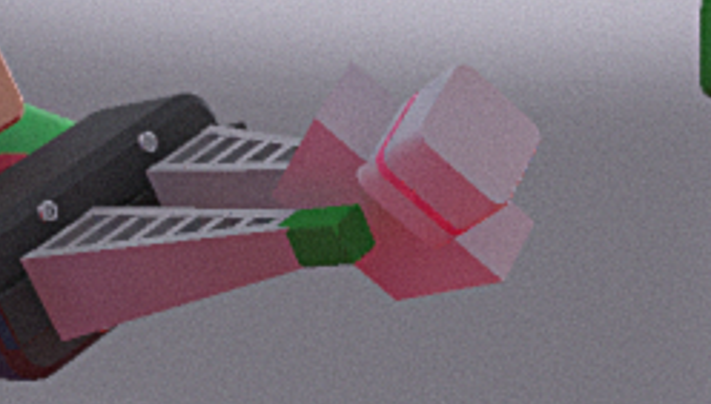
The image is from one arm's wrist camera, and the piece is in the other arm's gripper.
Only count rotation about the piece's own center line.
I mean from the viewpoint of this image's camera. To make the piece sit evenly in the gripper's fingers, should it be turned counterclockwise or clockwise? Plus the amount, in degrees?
Clockwise, 16 deg

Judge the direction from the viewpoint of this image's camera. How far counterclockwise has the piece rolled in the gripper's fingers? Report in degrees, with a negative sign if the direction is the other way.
16

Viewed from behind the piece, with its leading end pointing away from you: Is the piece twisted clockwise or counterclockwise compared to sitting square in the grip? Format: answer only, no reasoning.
Clockwise
